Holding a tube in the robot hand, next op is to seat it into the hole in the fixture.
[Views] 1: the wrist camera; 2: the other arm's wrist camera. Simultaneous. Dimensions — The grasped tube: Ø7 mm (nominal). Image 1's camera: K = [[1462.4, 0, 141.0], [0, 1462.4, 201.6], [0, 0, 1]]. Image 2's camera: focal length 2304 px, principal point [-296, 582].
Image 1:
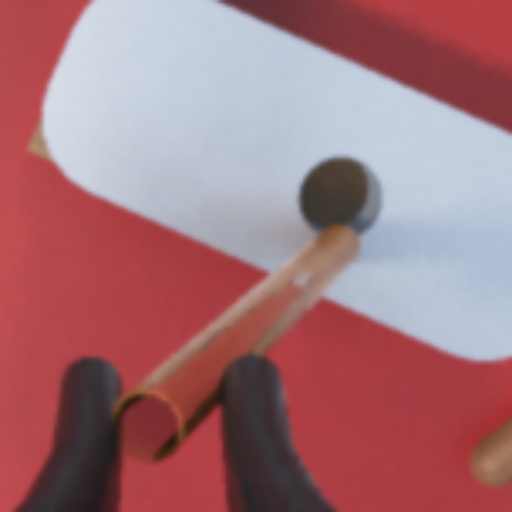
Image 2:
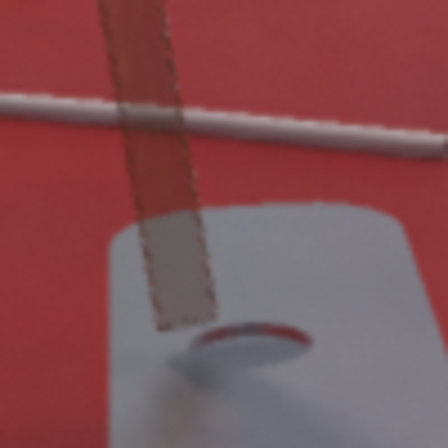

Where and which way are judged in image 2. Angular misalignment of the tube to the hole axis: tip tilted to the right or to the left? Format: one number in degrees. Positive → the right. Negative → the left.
8

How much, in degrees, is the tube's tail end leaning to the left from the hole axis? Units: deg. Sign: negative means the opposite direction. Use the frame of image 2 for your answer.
8

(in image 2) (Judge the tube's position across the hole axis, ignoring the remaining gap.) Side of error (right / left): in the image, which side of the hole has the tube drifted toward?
Left

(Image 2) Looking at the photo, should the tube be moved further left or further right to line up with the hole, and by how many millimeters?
Further right, 7 mm

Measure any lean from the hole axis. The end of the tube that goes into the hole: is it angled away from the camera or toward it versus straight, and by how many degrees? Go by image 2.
Toward the camera, 14°

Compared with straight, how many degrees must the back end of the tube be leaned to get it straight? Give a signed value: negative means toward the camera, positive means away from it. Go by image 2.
-14°

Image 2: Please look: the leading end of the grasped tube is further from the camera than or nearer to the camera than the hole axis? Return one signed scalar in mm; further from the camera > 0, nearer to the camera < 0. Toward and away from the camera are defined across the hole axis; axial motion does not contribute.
-3

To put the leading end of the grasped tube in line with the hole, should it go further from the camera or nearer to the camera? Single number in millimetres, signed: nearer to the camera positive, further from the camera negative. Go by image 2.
-3
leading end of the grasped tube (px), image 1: [339, 246]
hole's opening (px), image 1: [340, 198]
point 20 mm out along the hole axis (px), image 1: [356, 211]
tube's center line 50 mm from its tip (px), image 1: [275, 306]
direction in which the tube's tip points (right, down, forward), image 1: [0.29, -0.13, 0.95]
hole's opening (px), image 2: [250, 344]
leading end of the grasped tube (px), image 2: [187, 324]
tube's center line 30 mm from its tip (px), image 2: [140, 57]
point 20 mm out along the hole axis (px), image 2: [247, 174]
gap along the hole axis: 4 mm
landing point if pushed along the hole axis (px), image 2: [188, 356]
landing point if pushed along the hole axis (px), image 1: [336, 243]

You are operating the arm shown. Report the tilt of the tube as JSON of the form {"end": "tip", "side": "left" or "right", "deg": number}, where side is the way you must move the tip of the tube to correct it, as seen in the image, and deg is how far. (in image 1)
{"end": "tip", "side": "left", "deg": 16}

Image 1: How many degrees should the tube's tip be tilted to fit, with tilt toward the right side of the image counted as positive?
-16°
